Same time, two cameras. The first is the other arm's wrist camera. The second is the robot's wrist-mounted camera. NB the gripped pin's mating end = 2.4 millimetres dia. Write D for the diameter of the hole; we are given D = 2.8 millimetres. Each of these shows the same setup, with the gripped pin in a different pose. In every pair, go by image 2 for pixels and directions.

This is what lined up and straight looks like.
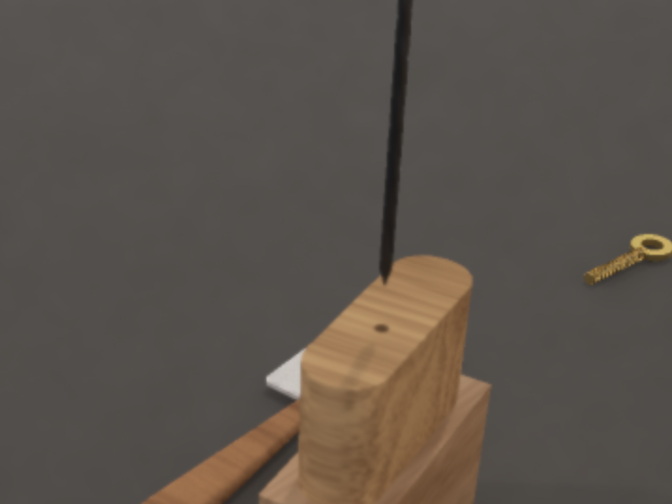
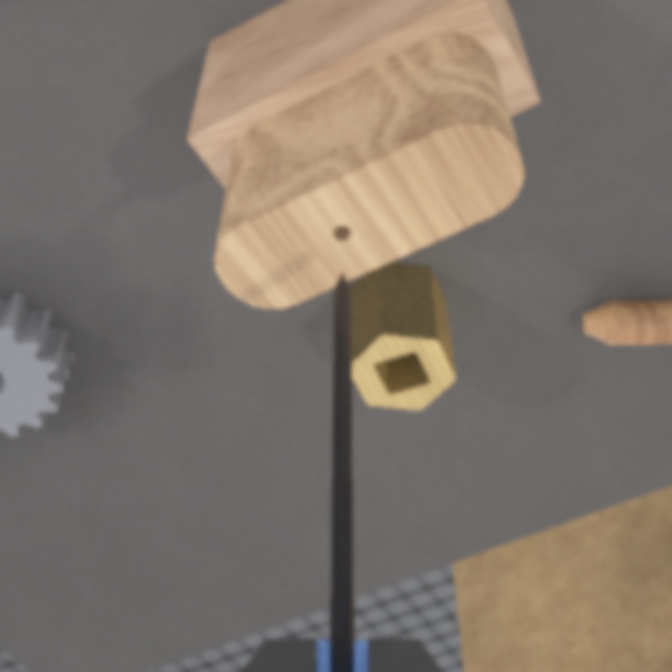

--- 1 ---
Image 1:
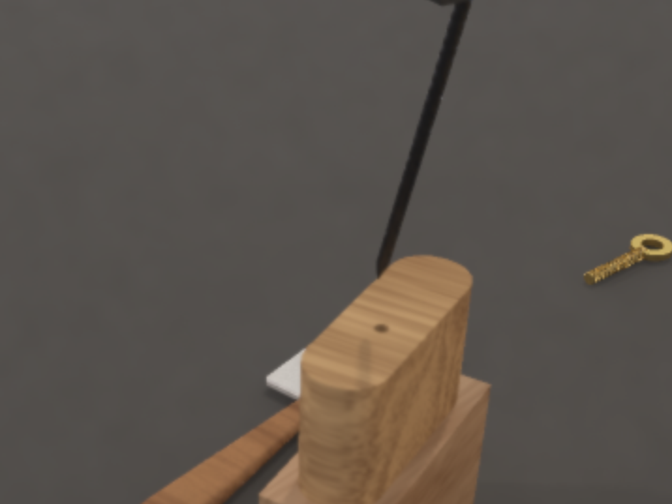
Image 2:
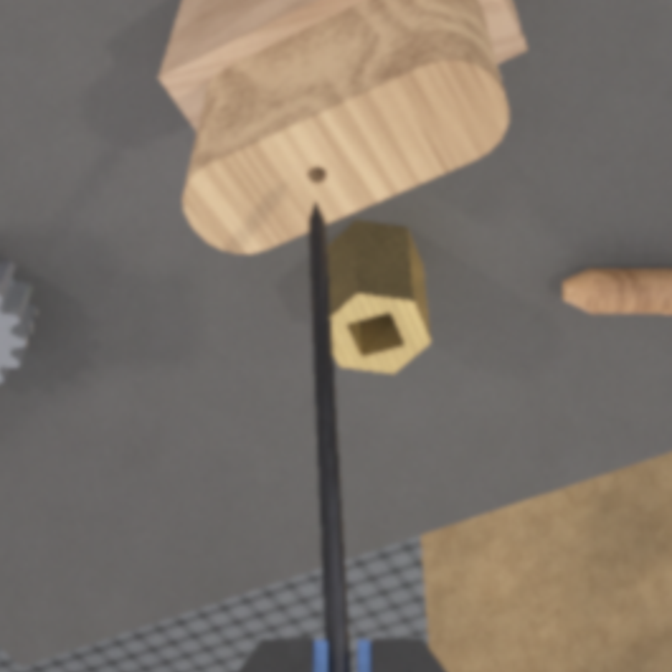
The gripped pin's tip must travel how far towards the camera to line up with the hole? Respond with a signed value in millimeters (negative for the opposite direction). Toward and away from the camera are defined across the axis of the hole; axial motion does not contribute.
-2.1
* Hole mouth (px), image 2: (317, 175)
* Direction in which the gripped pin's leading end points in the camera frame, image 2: [-0.05, -0.71, 0.71]

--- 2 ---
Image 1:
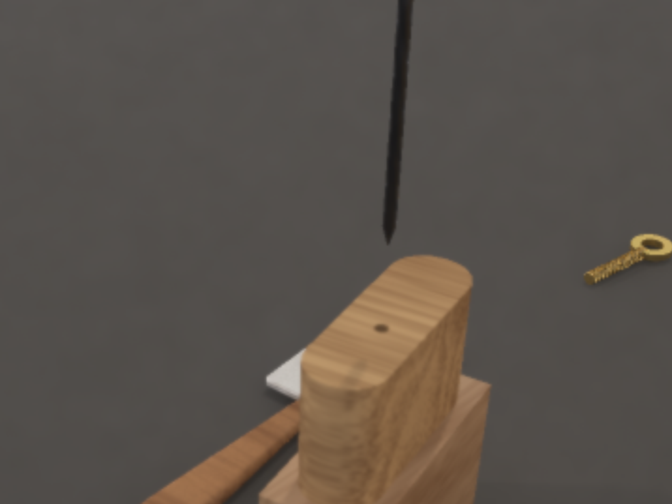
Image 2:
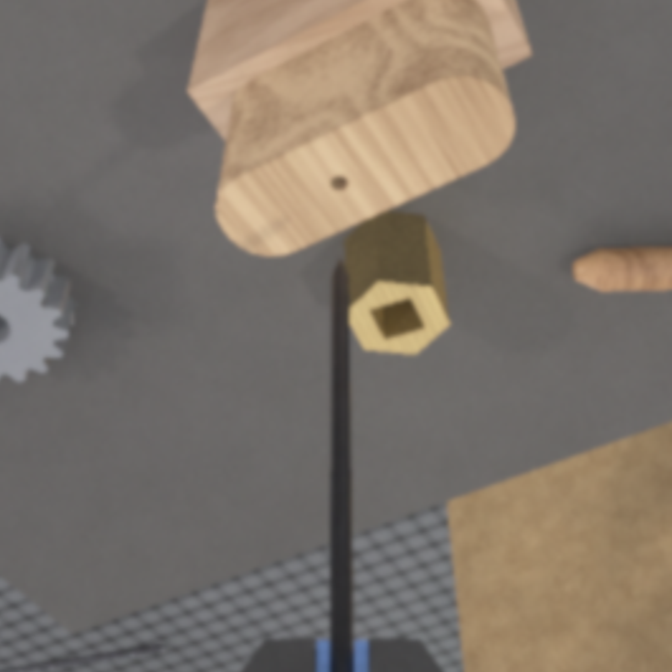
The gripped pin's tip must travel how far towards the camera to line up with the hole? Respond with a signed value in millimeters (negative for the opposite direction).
0.0
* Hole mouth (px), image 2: (339, 183)
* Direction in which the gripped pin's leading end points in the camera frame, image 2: [0.00, -0.56, 0.83]
